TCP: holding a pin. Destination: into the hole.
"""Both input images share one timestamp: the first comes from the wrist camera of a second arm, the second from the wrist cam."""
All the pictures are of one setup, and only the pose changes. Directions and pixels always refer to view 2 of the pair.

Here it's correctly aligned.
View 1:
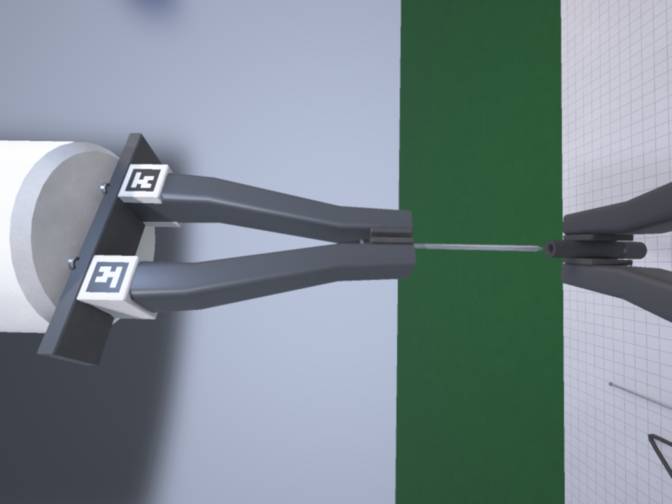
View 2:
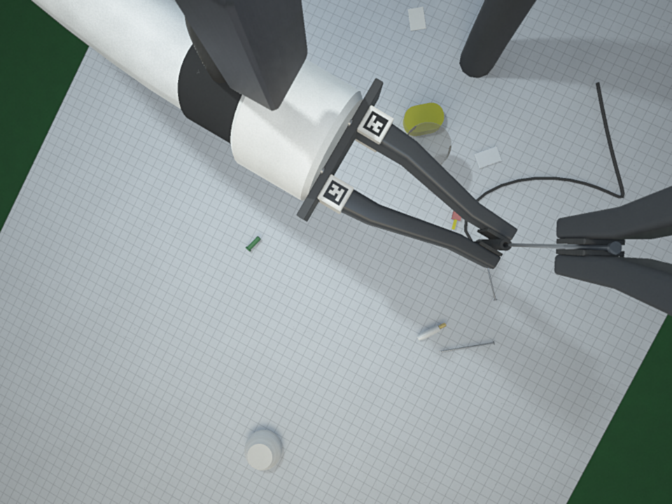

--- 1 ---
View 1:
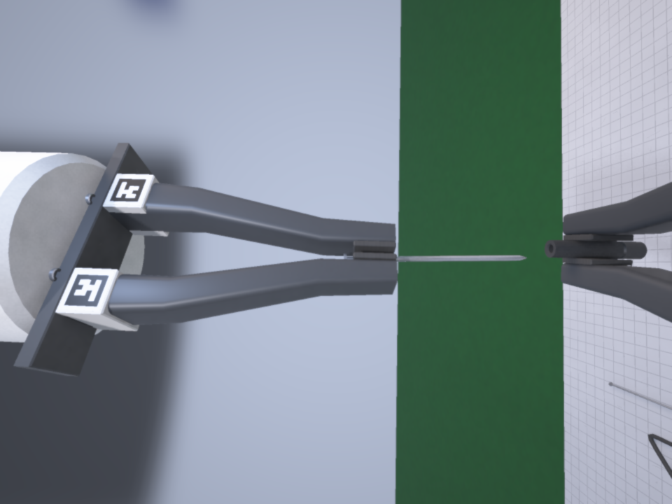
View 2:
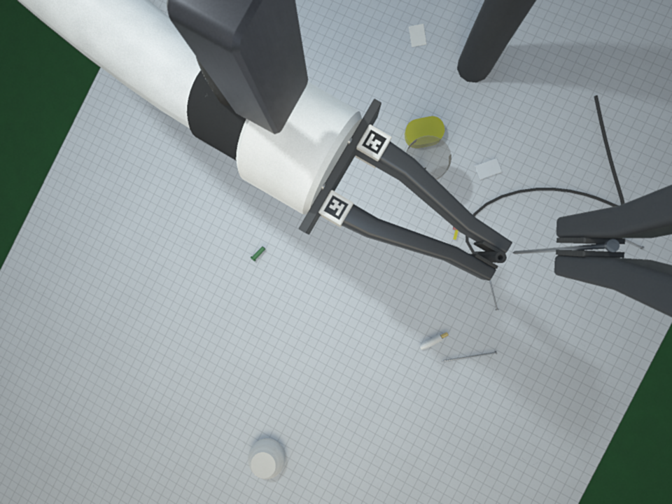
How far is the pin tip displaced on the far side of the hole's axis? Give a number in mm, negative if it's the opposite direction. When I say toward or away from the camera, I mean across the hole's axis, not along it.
2.4

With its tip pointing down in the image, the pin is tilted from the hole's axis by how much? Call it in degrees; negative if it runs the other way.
2.8

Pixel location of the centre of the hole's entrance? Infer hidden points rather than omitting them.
(500, 257)

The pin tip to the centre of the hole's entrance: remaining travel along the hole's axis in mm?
9.3 mm
